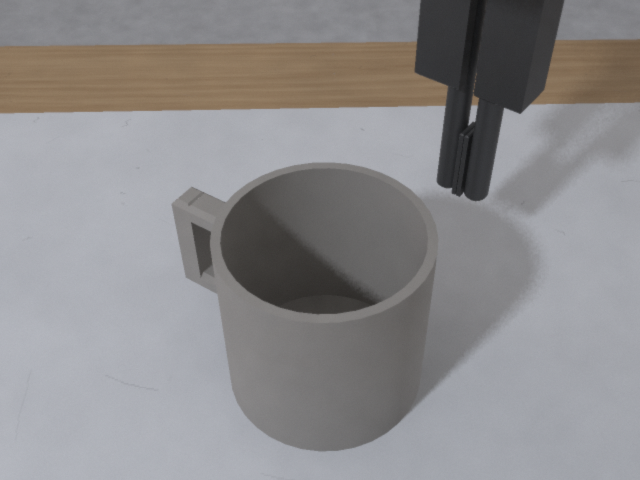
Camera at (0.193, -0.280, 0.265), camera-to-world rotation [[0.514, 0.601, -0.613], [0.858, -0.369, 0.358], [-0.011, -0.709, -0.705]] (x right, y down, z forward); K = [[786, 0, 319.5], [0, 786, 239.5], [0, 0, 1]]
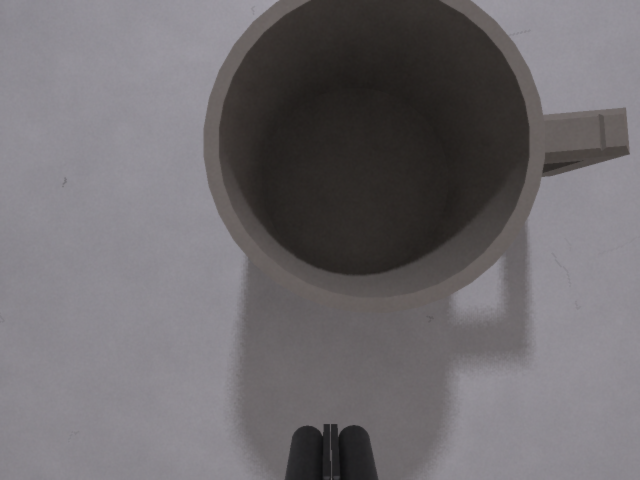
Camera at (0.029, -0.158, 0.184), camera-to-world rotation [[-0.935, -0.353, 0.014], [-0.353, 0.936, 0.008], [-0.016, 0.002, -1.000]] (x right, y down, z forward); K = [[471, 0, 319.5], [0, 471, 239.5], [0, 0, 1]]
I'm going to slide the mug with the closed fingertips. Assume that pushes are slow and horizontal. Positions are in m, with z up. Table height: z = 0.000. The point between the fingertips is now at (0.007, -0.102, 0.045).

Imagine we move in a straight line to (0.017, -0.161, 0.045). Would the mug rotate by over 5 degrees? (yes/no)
no

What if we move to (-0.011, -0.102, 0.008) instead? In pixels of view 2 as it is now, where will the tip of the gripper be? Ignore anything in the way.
(376, 416)

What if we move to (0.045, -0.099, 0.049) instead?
(204, 412)

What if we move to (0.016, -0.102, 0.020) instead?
(306, 400)

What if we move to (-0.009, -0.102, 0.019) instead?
(373, 425)
